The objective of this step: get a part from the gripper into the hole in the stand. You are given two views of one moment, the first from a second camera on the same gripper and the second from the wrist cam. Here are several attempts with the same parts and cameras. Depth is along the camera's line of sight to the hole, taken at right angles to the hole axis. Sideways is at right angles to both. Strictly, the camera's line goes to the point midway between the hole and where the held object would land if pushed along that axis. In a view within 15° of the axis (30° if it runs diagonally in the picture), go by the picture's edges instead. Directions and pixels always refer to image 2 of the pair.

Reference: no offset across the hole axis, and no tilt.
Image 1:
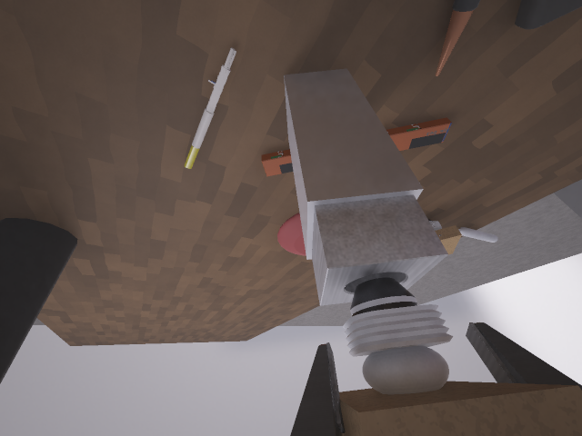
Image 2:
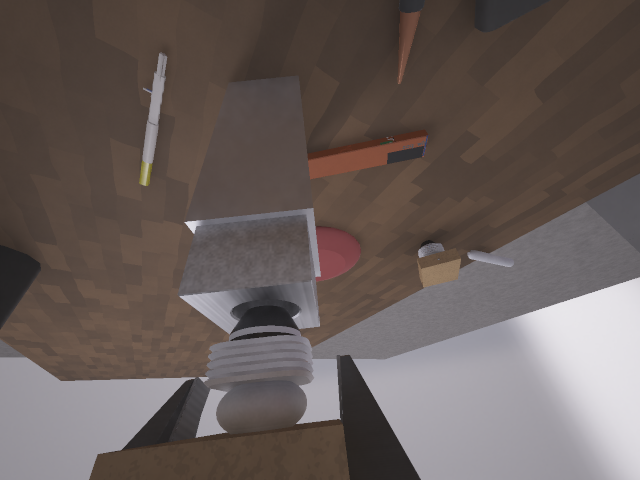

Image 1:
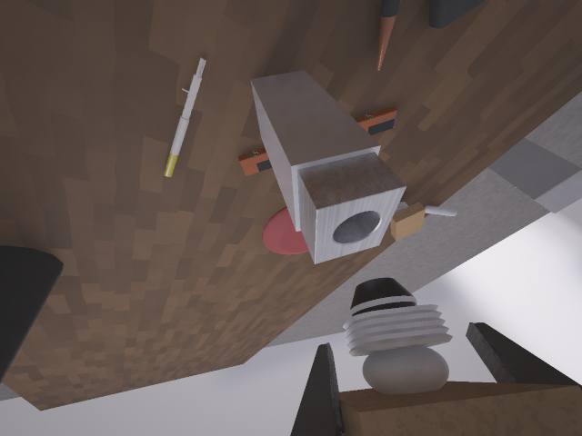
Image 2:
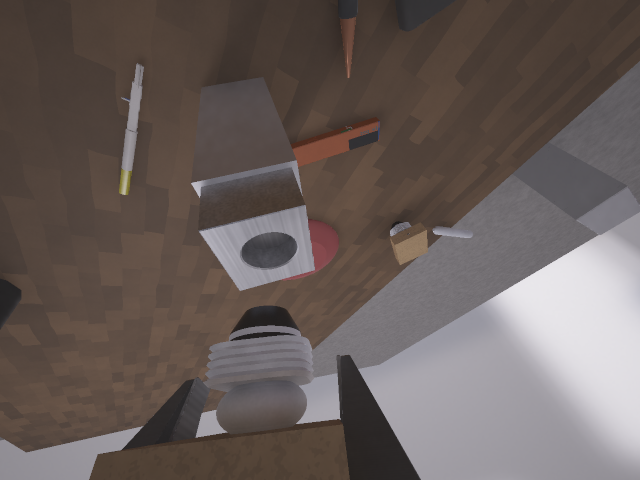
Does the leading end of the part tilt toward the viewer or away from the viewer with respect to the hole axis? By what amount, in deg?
5° toward
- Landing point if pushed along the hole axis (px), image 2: x=258, y=256
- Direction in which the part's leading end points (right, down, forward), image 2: [-0.10, -0.80, 0.59]
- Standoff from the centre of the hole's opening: 25.8 mm

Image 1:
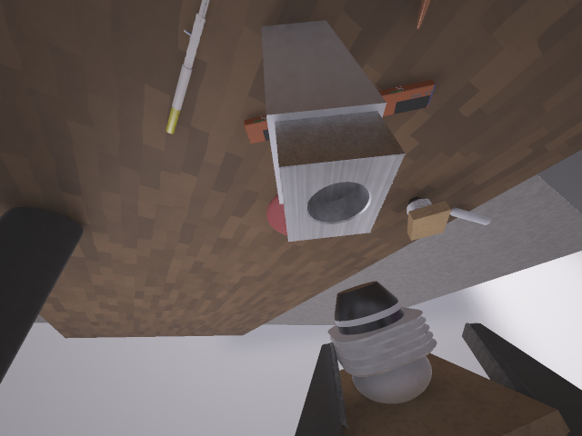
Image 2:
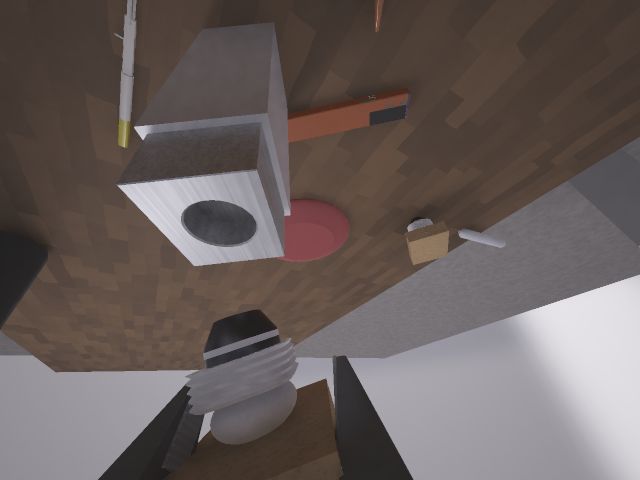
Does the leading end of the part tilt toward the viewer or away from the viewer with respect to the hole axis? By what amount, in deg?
12° toward
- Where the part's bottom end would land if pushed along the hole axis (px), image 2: x=244, y=251
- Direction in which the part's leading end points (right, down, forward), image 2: [-0.31, -0.90, 0.30]
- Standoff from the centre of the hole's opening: 25.8 mm

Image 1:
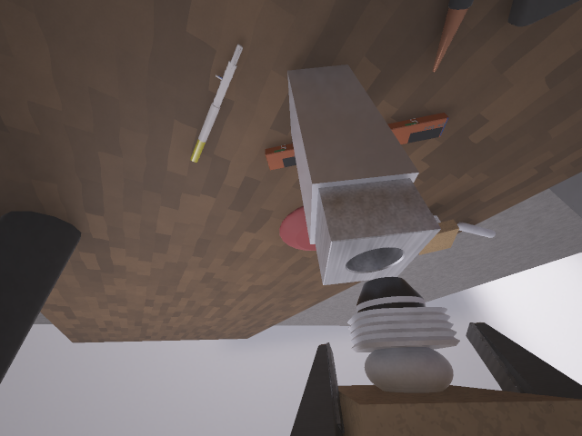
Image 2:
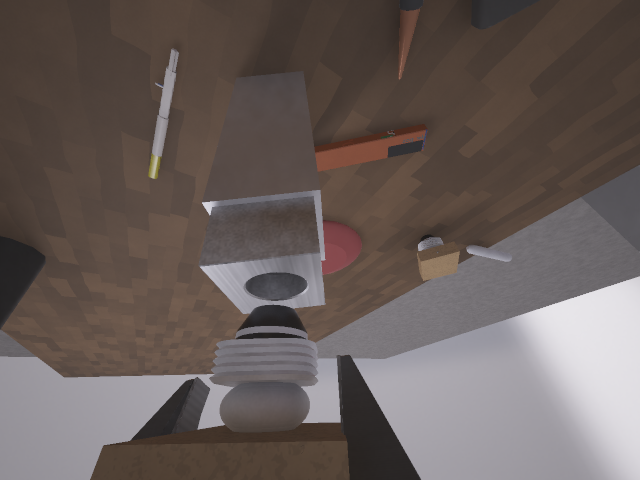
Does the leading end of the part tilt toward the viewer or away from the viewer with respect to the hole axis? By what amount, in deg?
2° toward
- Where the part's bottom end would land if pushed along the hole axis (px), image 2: x=275, y=286
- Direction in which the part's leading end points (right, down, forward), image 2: [-0.02, -0.82, 0.57]
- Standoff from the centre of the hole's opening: 10.0 mm
